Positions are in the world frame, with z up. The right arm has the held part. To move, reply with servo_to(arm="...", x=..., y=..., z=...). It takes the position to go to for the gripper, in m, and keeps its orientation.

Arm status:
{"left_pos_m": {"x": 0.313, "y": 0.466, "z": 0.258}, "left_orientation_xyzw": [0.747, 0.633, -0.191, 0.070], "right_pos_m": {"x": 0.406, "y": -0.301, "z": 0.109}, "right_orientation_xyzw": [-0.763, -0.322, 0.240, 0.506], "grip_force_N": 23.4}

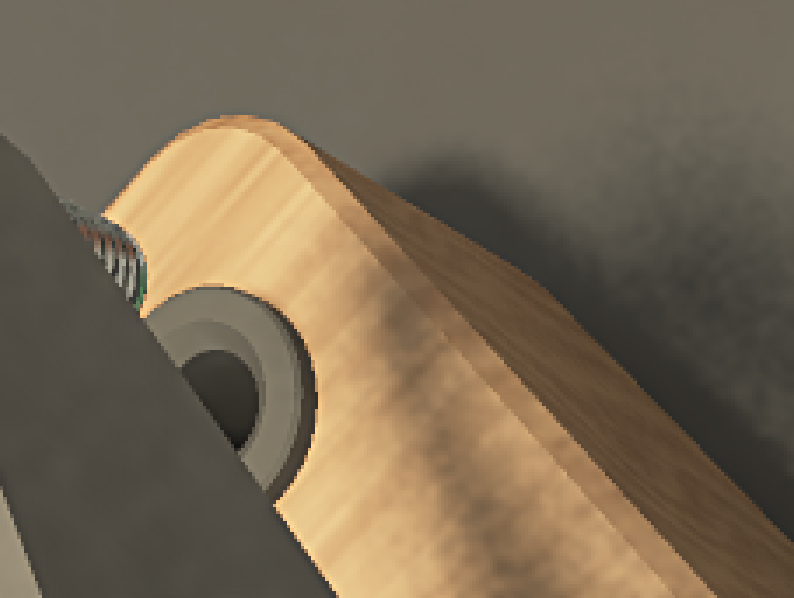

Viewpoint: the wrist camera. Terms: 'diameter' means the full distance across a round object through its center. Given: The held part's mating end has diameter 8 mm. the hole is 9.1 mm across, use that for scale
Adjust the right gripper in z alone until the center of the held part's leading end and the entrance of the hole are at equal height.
servo_to(arm="right", x=0.406, y=-0.301, z=0.072)

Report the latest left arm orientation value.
[0.747, 0.633, -0.191, 0.070]

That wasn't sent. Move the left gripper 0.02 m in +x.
servo_to(arm="left", x=0.333, y=0.466, z=0.258)
